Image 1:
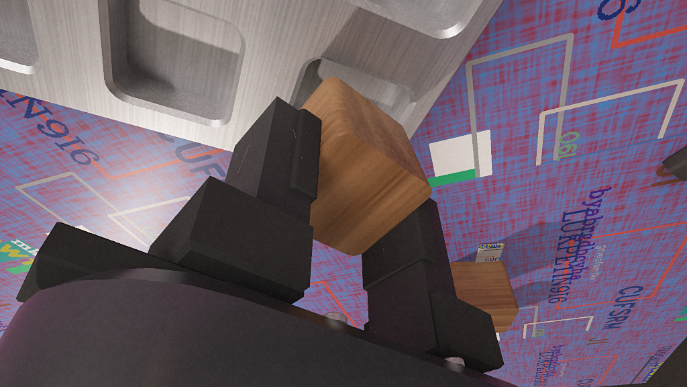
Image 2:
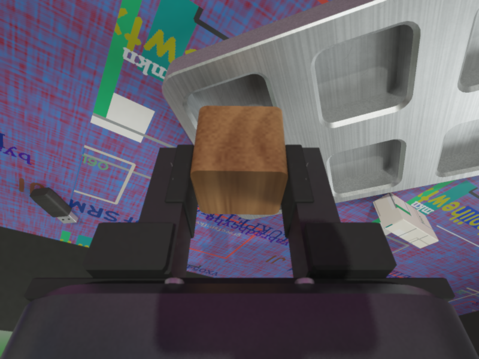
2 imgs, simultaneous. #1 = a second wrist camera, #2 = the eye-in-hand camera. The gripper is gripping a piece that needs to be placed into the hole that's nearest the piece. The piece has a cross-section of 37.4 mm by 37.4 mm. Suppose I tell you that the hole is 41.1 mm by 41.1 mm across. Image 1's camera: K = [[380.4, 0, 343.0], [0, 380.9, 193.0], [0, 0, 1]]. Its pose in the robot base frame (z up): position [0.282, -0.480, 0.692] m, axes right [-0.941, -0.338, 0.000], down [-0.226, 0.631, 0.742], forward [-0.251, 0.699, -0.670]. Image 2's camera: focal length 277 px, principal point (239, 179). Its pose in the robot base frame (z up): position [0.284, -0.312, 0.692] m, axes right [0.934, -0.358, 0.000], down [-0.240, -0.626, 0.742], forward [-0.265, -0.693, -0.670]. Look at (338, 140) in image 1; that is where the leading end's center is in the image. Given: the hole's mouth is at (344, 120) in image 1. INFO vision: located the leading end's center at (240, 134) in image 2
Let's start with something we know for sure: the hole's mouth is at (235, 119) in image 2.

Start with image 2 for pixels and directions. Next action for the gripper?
Swing the piece's rear end 10° nearer to the camera, pivoting on its leading end. Turn it 19° anticlockwise, as seen from its rear end. Move the piece 2.6 mm to the left. Then guide it straight in.
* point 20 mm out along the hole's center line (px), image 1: (345, 154)
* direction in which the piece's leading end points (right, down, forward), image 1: [-0.12, -0.66, 0.74]
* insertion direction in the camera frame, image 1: [0.00, -0.74, 0.67]
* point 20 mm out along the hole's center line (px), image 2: (235, 144)
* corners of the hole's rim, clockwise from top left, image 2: (182, 98), (262, 72), (282, 138), (214, 156)
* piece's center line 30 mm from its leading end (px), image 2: (239, 186)
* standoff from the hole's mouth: 13.4 mm
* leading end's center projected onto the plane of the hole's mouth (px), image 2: (240, 118)
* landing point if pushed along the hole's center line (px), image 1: (338, 118)
